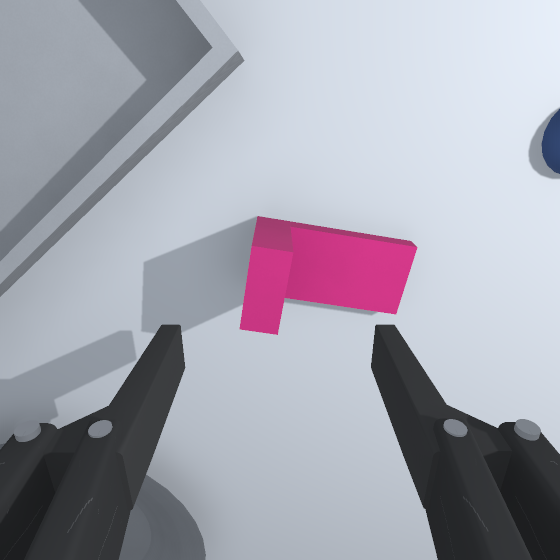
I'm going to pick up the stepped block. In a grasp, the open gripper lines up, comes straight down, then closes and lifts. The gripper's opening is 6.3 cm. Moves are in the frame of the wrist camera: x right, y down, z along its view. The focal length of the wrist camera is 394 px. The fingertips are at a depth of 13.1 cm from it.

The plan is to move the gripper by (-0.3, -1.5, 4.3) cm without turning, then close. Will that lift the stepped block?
No.
